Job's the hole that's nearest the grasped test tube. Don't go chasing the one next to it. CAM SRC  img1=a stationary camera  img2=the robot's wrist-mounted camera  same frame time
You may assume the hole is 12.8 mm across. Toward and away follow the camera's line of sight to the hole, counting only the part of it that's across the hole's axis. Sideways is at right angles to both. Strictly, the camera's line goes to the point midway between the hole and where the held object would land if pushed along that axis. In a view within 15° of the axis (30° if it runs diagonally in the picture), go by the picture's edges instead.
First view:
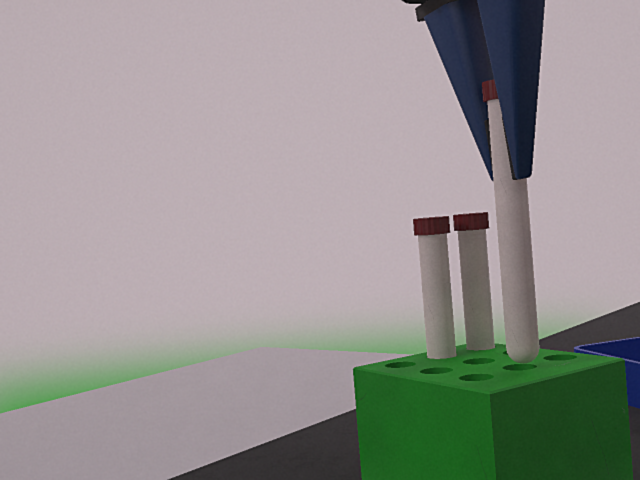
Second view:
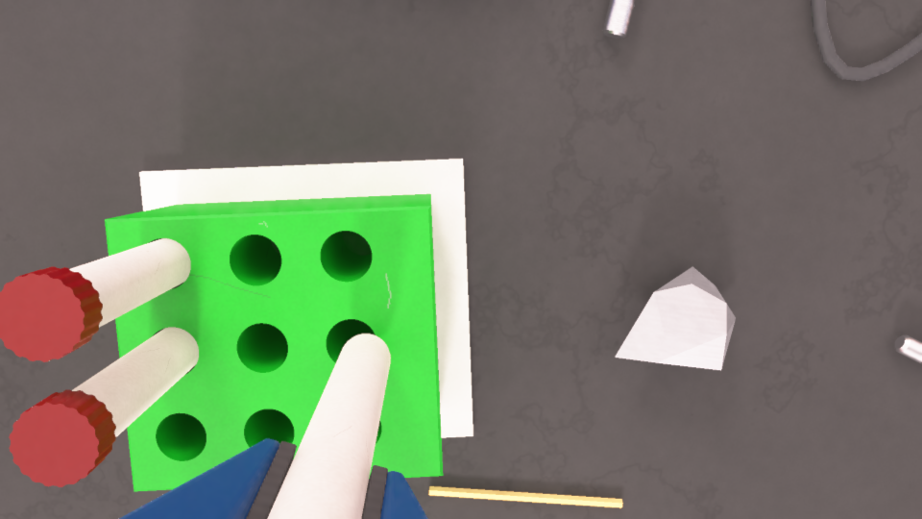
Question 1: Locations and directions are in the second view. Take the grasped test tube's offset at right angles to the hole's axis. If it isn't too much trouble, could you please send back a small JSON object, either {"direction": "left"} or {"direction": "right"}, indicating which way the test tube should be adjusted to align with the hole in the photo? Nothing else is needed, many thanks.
{"direction": "left"}
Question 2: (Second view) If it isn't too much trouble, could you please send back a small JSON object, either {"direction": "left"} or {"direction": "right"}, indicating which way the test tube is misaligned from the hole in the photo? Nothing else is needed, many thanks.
{"direction": "right"}
